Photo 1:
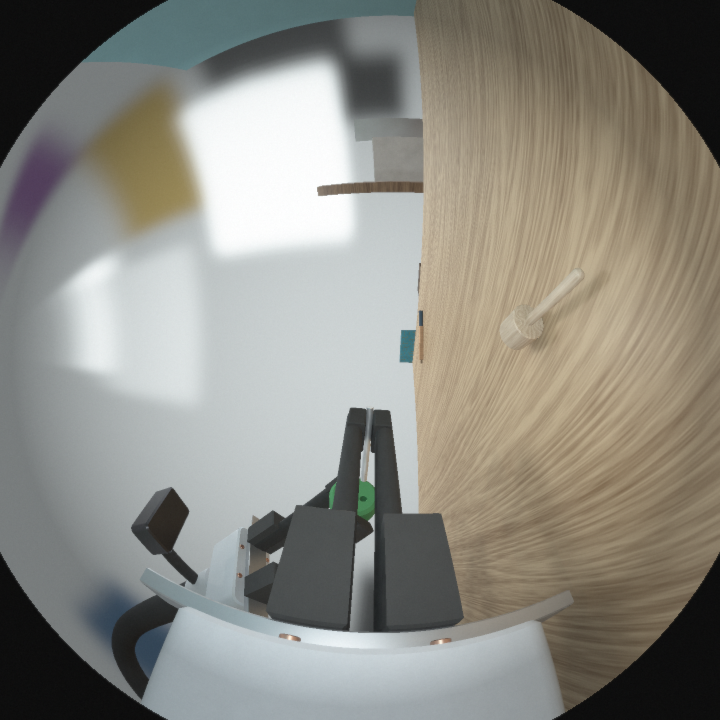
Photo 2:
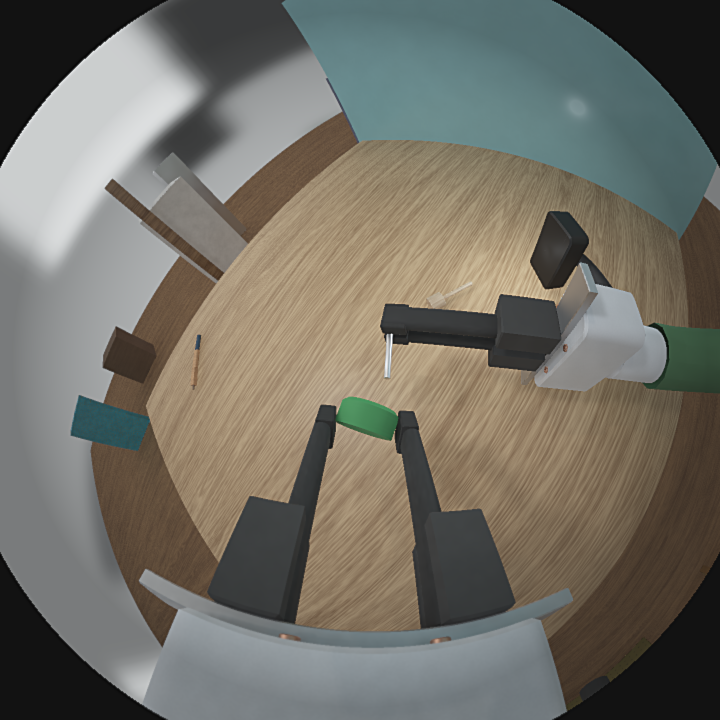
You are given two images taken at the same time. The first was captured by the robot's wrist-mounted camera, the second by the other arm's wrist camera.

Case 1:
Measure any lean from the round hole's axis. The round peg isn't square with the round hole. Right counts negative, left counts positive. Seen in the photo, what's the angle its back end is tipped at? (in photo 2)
14°

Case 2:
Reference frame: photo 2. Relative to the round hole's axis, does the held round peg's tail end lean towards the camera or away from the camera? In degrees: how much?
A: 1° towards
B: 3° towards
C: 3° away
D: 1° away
C

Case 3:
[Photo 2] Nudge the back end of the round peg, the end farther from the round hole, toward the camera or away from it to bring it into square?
Toward the camera
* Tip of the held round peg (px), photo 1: [363, 480]
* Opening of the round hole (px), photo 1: [363, 498]
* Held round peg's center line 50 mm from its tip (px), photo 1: [369, 412]
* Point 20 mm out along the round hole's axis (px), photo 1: [365, 482]
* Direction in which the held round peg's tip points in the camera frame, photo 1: [-0.06, 0.98, 0.20]
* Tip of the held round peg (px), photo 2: [387, 378]
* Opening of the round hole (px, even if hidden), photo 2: [378, 410]
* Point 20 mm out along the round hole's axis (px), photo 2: [388, 381]
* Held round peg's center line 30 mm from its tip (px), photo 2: [389, 337]
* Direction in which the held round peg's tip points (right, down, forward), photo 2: [-0.10, 0.91, -0.40]
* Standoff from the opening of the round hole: 21.3 mm
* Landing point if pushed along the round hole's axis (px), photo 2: [376, 409]
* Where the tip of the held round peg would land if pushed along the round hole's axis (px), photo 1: [361, 497]

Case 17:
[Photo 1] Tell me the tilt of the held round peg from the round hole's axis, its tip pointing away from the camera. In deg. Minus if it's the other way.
-14

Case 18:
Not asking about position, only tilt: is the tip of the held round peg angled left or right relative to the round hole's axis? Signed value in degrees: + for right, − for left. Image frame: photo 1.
2
